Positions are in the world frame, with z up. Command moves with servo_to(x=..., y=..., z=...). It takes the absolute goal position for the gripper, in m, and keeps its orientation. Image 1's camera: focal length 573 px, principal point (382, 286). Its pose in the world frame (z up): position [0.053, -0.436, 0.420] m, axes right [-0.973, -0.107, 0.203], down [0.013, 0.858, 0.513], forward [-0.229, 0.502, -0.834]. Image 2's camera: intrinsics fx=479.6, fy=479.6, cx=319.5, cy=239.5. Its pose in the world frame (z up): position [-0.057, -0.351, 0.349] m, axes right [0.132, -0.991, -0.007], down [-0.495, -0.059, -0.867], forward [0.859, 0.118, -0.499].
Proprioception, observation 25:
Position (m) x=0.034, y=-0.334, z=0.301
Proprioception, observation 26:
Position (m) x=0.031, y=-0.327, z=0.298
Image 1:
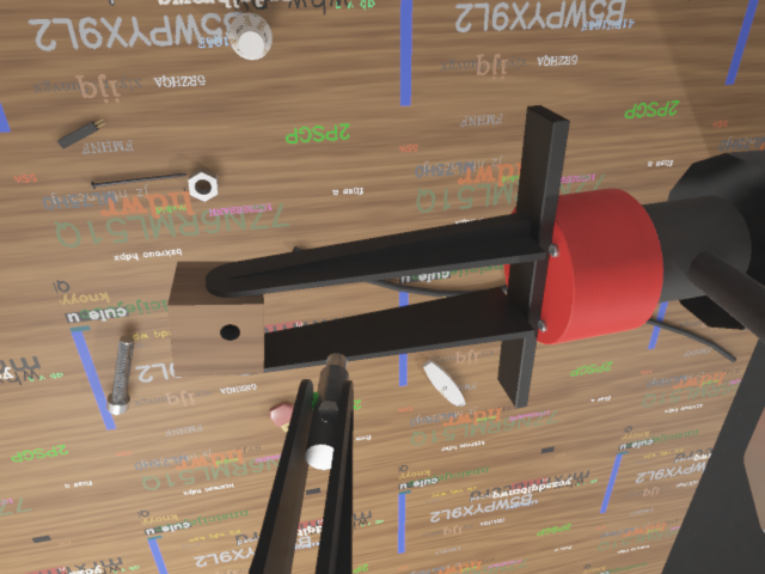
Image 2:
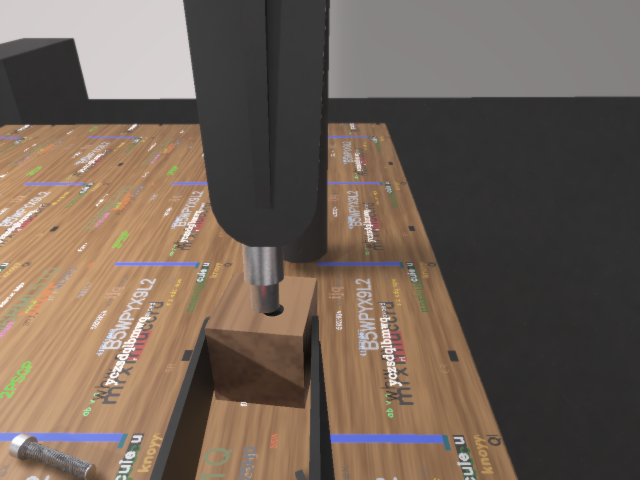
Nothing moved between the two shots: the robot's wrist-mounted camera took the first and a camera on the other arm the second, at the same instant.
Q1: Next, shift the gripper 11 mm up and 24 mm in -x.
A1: servo_to(x=0.007, y=-0.327, z=0.309)

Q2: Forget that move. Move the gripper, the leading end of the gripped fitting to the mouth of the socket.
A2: servo_to(x=0.063, y=-0.320, z=0.271)
